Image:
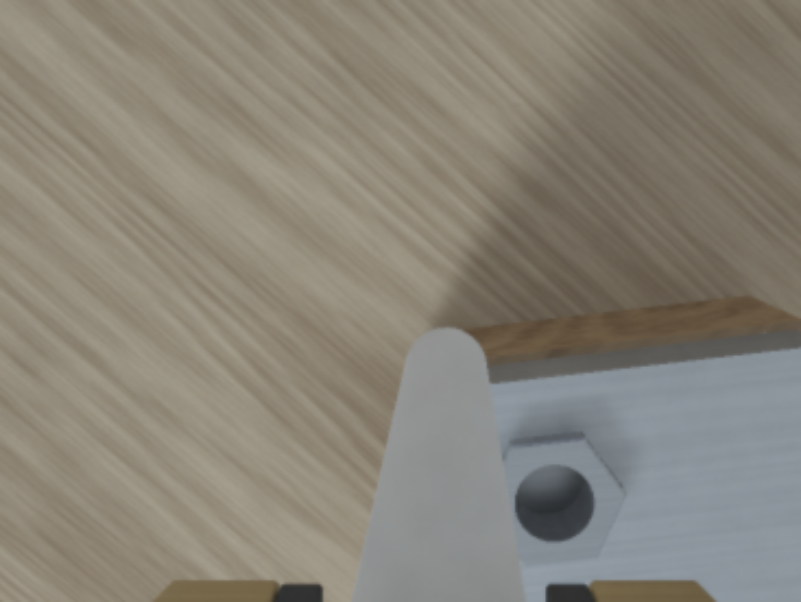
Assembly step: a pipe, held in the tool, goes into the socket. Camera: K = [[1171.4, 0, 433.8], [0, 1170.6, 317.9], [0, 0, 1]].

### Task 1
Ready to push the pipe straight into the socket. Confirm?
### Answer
No. Move the pipe 16.8 mm to the right and 21.8 mm toward the bottom of the picture. Then push it straight in.
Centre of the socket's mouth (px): [554, 503]
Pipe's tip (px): [445, 367]
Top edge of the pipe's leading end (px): [446, 327]
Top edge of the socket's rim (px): [555, 464]
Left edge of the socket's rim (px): [514, 503]
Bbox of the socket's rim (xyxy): [514, 464, 594, 542]
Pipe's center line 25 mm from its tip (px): [444, 402]
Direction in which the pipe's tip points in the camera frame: [0.02, -0.14, 0.99]
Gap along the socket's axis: 2.7 mm
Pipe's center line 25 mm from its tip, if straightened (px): [446, 402]
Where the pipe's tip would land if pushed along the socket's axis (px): [445, 364]
